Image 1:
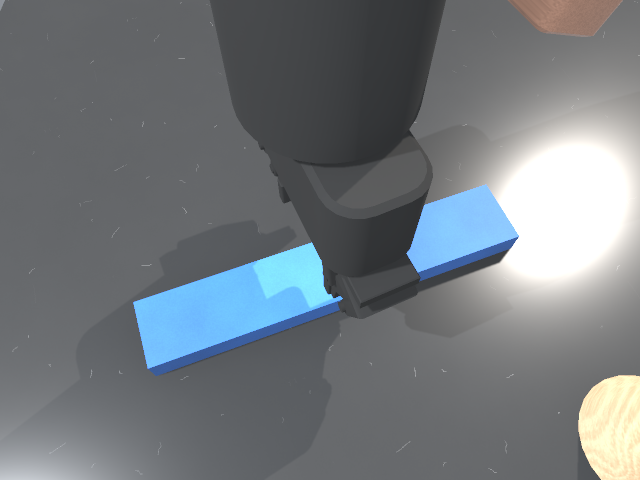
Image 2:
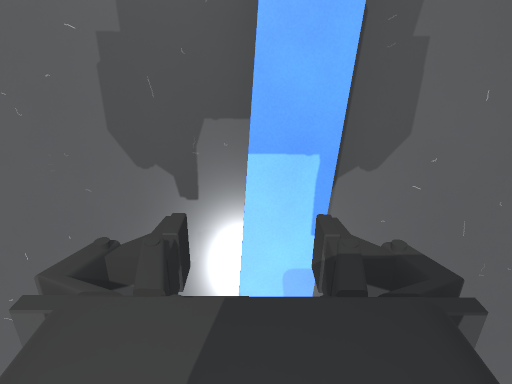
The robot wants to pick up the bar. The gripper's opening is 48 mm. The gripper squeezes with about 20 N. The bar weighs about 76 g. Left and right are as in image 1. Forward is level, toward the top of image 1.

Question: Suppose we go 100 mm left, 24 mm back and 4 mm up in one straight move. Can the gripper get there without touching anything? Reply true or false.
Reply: true
